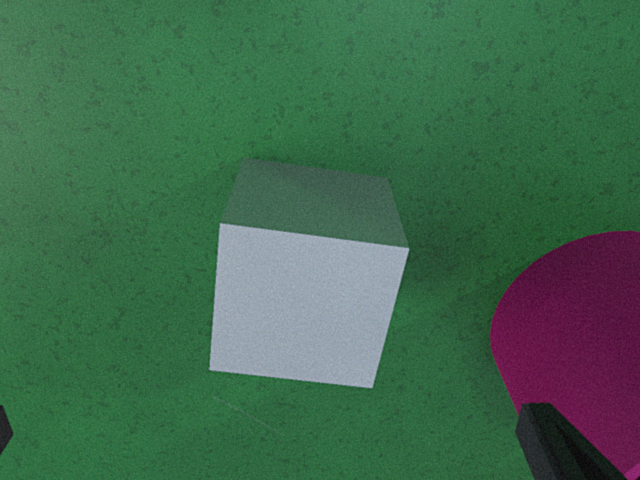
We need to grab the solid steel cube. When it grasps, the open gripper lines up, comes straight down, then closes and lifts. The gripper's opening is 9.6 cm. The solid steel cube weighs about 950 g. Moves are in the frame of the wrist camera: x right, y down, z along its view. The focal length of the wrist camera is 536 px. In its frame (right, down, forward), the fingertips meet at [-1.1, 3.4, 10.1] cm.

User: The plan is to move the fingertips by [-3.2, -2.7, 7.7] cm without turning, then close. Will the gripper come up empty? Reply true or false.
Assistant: true

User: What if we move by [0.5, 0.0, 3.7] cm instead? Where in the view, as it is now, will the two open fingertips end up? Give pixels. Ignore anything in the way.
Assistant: [111, 370] and [482, 369]

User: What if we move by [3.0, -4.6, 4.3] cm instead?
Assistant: [214, 192] and [569, 192]

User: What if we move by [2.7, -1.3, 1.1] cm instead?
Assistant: [167, 338] and [626, 336]
